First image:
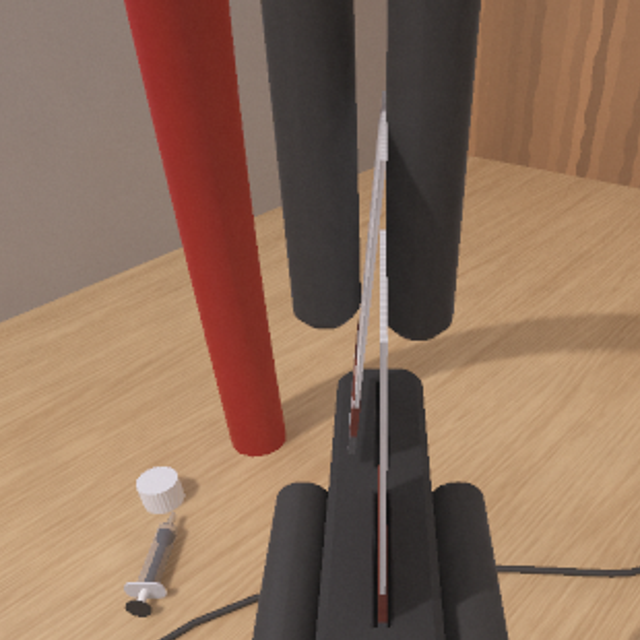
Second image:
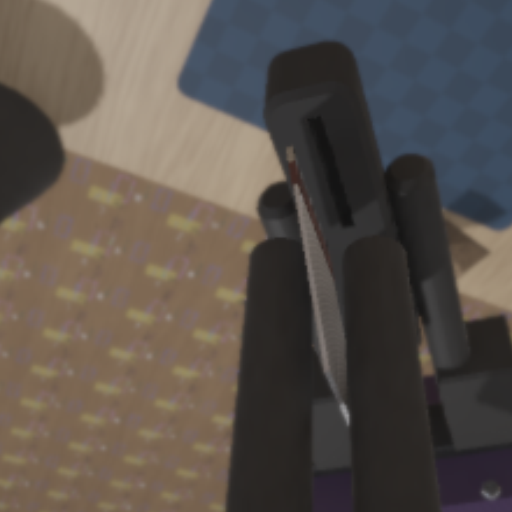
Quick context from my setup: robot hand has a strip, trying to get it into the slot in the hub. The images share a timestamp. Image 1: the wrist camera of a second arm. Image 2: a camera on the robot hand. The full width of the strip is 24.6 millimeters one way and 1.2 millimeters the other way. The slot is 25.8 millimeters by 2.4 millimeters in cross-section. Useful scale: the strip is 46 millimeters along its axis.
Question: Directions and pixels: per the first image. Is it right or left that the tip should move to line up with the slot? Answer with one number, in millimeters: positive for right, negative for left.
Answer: +4.9

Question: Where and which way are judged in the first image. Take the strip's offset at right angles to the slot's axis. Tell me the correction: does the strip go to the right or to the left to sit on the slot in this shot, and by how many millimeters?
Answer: To the right, 4.9 millimeters

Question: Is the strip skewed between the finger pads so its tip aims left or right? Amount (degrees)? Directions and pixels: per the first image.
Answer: Left, 7 degrees

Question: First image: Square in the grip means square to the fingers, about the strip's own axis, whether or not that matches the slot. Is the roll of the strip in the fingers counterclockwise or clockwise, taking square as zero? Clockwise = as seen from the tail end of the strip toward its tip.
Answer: Counterclockwise

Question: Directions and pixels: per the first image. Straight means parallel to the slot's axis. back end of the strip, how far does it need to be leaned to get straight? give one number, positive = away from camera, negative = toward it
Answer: +4°

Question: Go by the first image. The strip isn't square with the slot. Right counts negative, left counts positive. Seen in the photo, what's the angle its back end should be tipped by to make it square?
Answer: 6°

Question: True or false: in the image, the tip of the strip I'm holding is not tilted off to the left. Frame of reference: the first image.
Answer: False

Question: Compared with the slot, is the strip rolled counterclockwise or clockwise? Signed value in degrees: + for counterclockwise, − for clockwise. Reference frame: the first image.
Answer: 0
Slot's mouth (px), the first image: (381, 419)
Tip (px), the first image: (354, 406)
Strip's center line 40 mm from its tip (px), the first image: (379, 170)
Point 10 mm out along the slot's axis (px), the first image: (381, 372)
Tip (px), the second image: (307, 197)
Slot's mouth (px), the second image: (332, 176)
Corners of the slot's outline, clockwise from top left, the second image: (307, 120), (320, 116), (354, 225), (342, 228)
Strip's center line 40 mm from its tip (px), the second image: (342, 384)
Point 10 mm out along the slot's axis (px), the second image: (333, 211)
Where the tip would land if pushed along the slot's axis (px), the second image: (307, 185)
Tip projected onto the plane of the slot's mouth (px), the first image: (354, 422)

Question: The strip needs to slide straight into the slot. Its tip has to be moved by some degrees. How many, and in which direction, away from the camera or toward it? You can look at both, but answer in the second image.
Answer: 2 degrees, away from the camera.

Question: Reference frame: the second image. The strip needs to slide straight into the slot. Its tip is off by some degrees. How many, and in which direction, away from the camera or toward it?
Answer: 2 degrees, toward the camera.

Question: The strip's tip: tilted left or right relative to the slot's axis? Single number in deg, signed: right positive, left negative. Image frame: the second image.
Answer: -7

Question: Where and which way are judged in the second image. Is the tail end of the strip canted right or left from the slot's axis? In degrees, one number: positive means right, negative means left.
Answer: +7
